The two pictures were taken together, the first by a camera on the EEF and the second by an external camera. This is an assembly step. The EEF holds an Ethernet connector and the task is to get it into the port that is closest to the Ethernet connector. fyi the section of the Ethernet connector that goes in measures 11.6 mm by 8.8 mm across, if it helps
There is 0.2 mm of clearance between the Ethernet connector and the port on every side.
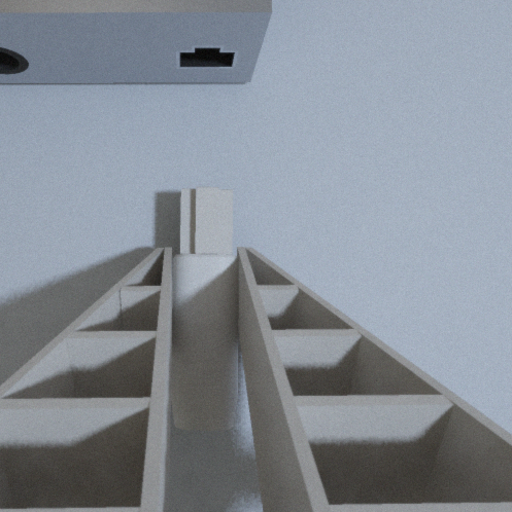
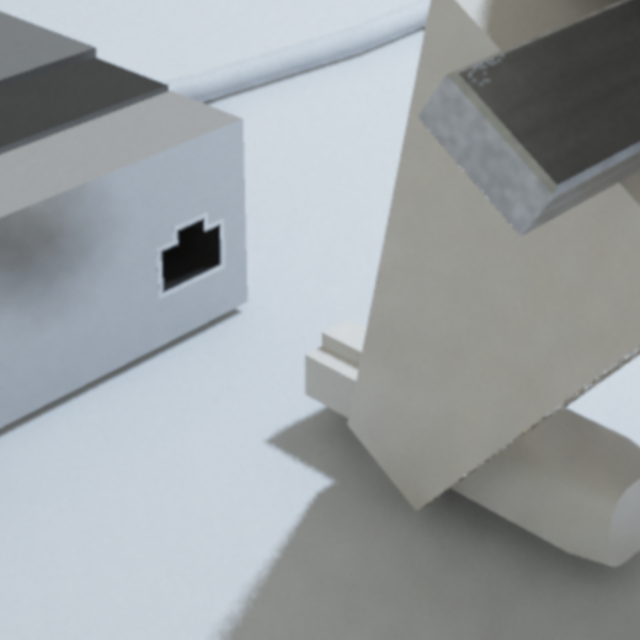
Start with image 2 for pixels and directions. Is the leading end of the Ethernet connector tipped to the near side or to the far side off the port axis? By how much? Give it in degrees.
Far side, 1 degree
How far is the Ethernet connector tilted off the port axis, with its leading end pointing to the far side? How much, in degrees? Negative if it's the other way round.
1
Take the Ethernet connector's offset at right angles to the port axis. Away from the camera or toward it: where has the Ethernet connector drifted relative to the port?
Away from it
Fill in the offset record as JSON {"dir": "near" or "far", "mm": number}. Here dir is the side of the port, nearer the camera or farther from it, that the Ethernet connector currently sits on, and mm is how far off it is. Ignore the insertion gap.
{"dir": "far", "mm": 3}
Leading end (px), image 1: (206, 191)
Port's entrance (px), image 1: (206, 59)
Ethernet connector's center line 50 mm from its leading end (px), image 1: (203, 413)
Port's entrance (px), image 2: (191, 258)
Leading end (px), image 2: (333, 358)
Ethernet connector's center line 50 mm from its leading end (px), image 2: (625, 508)
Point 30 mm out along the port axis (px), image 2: (338, 327)
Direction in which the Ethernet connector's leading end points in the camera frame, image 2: [-0.72, -0.31, 0.61]
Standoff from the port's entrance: 29 mm
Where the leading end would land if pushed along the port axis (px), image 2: (192, 289)
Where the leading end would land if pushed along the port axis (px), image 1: (205, 70)
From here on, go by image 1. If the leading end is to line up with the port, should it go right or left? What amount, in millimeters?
0 mm
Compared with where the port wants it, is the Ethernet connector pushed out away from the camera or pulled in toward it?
Pushed out
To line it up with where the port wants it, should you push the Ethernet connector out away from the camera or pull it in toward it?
Pull in
